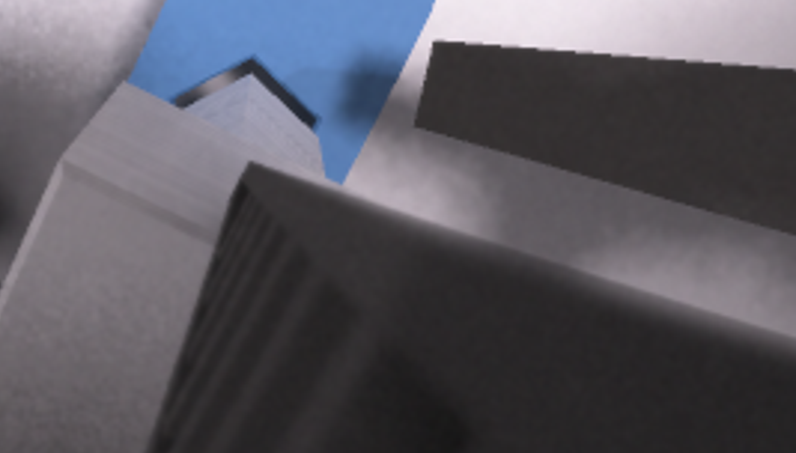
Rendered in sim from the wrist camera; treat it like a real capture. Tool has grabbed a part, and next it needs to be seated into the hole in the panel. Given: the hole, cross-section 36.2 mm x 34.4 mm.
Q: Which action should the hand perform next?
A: It's lined up and straight, so guide it straight in.
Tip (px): x=240, y=150
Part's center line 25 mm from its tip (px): x=235, y=181
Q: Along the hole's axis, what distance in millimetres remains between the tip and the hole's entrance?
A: Unclear from nearly end-on: about 8 to 34 mm. A look from the side would settle it.
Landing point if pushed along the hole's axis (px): x=242, y=132
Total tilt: 0 deg
